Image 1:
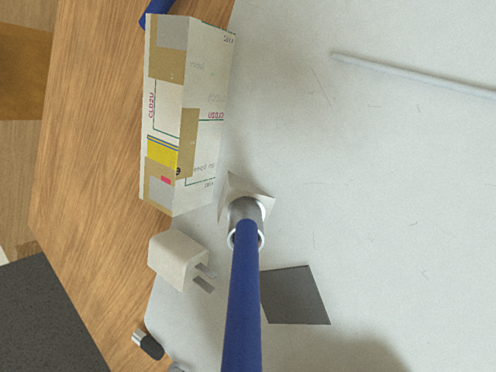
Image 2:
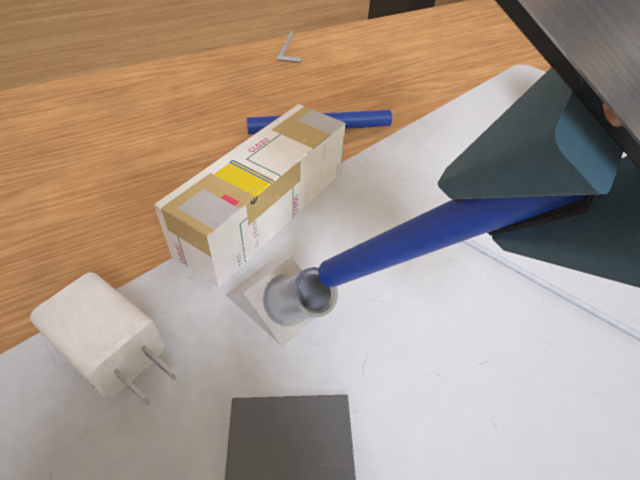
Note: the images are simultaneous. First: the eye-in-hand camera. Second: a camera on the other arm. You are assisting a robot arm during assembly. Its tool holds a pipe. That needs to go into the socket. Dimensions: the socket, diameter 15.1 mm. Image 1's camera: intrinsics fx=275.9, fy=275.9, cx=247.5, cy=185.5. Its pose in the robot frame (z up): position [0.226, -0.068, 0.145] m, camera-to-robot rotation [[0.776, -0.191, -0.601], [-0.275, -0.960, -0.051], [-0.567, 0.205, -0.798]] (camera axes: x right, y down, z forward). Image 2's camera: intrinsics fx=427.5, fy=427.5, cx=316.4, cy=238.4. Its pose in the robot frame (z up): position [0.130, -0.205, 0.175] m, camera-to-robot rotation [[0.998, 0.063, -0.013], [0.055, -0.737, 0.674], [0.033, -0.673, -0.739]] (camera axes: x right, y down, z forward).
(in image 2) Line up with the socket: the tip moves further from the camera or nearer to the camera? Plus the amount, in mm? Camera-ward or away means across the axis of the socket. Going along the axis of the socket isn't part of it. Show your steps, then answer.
Image 2: tip at [330, 273], socket at [316, 291]
Image 1: tip at [246, 228], socket at [245, 241]
Let g be the gap along the axis, d the offset away from image 2's camera, and s the offset downward in image 2
s ≈ -5.4 mm
In image 2 it looks 7.8 mm out along the axis: 0.48 g + 0.88 d + 0.03 s = 7.8
In image 1 it looks -6.6 mm out along the axis: 0.61 g - 0.64 d + 0.47 s = -6.6
Solving: g = 1.8 mm, d = 8.1 mm
Answer: 8.1 mm nearer

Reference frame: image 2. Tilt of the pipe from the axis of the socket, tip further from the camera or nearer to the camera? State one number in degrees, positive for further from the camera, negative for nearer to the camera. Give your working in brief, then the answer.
Tip at [330, 273]
50 mm back along its center line: [409, 240]
If it were straight, that would be at [408, 246]
The difference has a component of 2.5 px further from the camera
At about 2.42 px/mm, that's 2.5 / 2.42 = 1.0 mm
Its rear end leans asin(1.0 / 50) = 1° that way, so its tip points nearer to the camera
Answer: -1

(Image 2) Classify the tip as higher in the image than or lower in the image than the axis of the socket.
Higher

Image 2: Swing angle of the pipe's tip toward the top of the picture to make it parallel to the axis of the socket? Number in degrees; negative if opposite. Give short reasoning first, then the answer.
Tip at [330, 273]
50 mm back along its center line: [409, 240]
If it were straight, that would be at [408, 246]
The difference has a component of 5.7 px toward the top of the picture
At about 3.21 px/mm, that's 5.7 / 3.21 = 1.8 mm
Its rear end leans asin(1.8 / 50) = 2° that way, so its tip points toward the bottom of the picture
Answer: +2

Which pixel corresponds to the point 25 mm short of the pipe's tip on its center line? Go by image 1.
[245, 259]

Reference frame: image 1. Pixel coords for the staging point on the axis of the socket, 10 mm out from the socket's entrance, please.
[245, 253]

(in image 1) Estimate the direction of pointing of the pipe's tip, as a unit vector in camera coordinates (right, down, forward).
[0.02, -0.41, 0.91]

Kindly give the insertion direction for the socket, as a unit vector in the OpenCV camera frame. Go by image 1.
[0.00, -0.44, 0.90]

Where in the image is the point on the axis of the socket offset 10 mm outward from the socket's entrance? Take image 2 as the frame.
[328, 288]

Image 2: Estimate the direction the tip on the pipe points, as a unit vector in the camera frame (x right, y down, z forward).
[-0.47, 0.27, 0.84]

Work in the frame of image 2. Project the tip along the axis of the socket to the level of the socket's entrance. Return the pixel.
[328, 274]

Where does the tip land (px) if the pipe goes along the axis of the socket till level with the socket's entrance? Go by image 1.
[246, 226]
